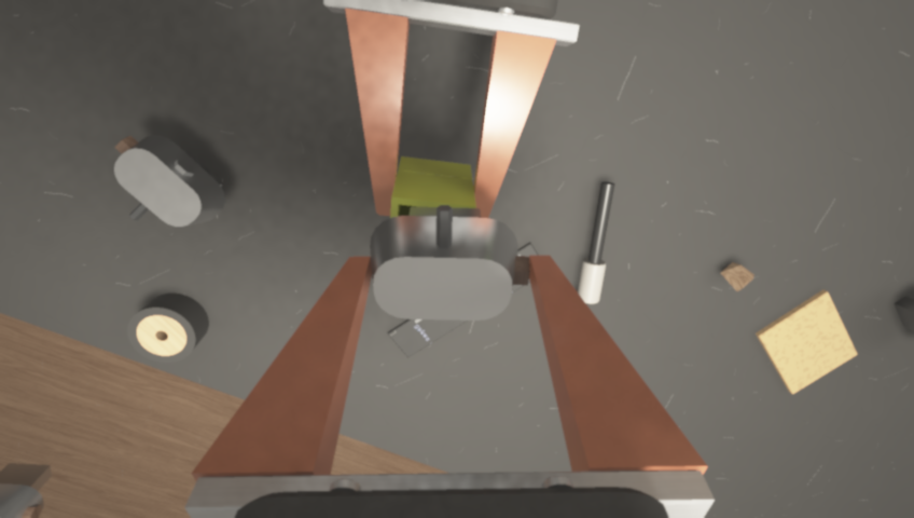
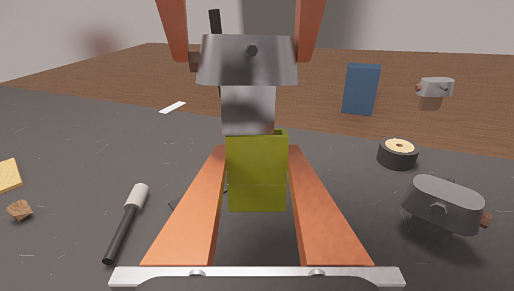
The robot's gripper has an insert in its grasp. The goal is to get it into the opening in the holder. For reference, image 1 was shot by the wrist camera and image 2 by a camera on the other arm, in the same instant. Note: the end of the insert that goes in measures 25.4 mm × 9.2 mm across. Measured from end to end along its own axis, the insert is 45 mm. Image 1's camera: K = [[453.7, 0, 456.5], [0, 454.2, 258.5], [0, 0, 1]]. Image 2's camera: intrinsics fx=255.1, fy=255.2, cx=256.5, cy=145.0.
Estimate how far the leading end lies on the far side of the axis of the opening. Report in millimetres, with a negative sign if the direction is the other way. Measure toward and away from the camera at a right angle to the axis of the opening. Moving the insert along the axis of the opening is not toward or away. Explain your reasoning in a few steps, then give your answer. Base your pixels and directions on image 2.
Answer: Image 2: leading end at [247, 132], opening at [256, 132]
Image 1: leading end at [445, 217], opening at [432, 219]
Let g be the gap along the axis, d the offset away from image 2's camera, and s the offset to the right in image 2
s ≈ -4.8 mm
In image 2 it looks -0.1 mm out along the axis: 0.95 g + 0.3 d + 0.01 s = -0.1
In image 1 it looks -0.9 mm out along the axis: 0.46 g + 0.89 d - 0.04 s = -0.9
Solving: g = 0.4 mm, d = -1.4 mm
Answer: -1.4

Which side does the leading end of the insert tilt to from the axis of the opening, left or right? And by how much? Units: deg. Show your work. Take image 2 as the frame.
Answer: Leading end at [247, 132]
30 mm back along its center line: [247, 70]
If it were straight, that would be at [246, 70]
The difference has a component of 1.1 px right
At about 2.15 px/mm, that's 1.1 / 2.15 = 0.5 mm
Its back end leans asin(0.5 / 30) = 1° that way, so its leading end points left
Answer: Left, 1°

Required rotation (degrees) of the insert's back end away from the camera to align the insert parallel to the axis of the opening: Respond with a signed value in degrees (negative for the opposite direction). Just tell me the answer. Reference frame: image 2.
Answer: -1

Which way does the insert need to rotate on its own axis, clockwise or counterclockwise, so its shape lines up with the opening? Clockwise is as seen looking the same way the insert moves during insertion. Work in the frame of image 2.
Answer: Clockwise
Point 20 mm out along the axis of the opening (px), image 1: [430, 247]
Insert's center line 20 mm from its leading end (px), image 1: [444, 245]
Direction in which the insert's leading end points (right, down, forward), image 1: [-0.01, -0.54, 0.84]
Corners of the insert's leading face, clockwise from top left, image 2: [223, 130], [269, 129], [272, 134], [223, 135]
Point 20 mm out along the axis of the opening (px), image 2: [256, 93]
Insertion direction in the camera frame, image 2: [0.00, 0.94, 0.35]
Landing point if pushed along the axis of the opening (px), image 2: [247, 133]
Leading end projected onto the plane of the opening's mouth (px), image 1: [445, 217]
